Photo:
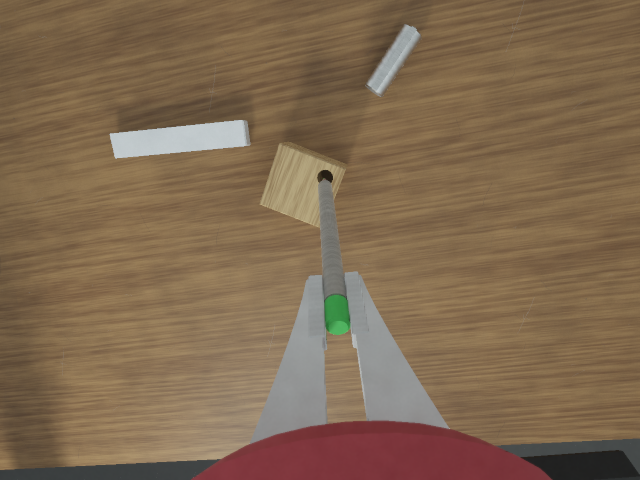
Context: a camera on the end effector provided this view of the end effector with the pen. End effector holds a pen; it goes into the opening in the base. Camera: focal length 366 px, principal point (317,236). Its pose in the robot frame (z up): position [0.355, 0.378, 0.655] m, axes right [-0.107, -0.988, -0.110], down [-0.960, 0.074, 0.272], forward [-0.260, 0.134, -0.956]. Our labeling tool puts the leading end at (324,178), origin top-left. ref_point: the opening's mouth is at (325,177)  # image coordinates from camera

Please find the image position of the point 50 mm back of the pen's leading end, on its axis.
(327,215)

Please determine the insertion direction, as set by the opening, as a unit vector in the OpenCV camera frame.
[0.11, -0.27, 0.96]

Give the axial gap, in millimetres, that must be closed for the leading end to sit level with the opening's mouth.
Can't tell exactly from nearly end-on: about 0 to 13 mm. A side view would settle it.

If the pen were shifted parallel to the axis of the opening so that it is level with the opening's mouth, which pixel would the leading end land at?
(325,177)

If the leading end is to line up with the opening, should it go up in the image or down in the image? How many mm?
0 mm

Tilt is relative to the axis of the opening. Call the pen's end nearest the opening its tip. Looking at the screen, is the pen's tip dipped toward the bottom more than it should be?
No

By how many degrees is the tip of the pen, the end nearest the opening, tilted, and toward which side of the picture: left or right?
7° to the left

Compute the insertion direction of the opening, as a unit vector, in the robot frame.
[0.00, 0.00, -1.00]

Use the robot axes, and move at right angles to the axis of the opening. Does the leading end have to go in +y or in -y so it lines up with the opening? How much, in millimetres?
0 mm

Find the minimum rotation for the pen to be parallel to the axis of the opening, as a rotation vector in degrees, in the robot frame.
[-6, 17, 0]

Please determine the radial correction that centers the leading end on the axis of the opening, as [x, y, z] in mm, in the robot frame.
[-0.4, 0.0, 0.0]
